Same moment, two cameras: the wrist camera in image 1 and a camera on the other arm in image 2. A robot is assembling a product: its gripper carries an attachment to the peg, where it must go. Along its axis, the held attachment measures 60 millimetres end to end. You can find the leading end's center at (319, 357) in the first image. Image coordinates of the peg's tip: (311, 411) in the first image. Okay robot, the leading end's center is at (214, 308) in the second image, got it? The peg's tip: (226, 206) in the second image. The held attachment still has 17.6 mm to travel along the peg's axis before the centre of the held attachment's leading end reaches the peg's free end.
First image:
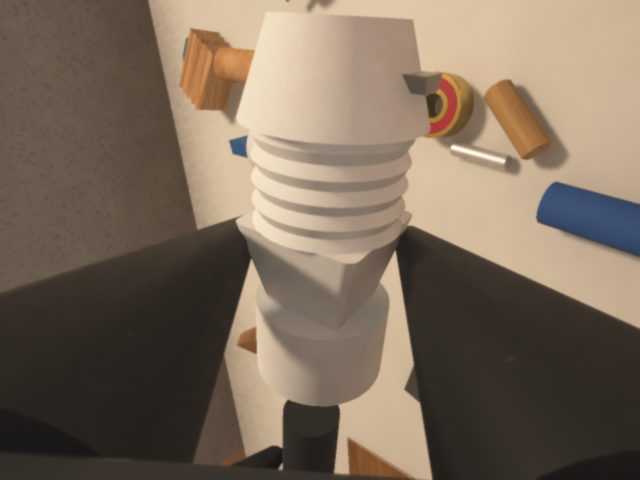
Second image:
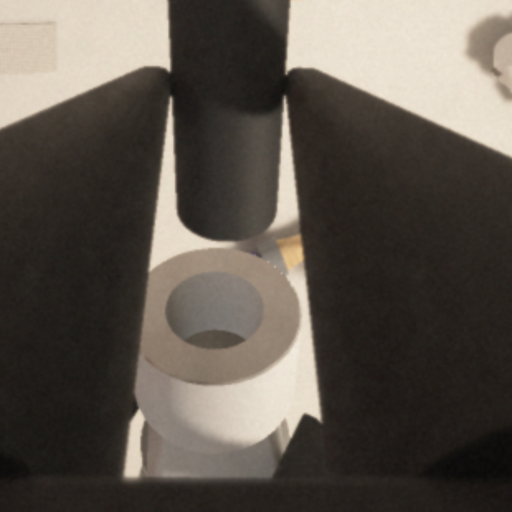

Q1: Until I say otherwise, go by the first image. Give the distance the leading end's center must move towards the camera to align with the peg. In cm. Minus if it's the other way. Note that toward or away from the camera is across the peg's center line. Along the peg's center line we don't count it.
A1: -0.16
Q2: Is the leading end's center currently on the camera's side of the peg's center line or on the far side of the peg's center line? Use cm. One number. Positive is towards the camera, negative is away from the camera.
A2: 0.16
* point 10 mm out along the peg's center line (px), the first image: (313, 378)
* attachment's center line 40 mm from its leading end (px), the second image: (215, 468)
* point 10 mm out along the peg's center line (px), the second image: (226, 263)
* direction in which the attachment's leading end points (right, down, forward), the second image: [0.01, -0.84, -0.55]
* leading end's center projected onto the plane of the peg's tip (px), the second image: (214, 212)
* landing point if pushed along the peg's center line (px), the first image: (315, 417)
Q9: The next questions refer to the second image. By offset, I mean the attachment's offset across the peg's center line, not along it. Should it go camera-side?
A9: No.
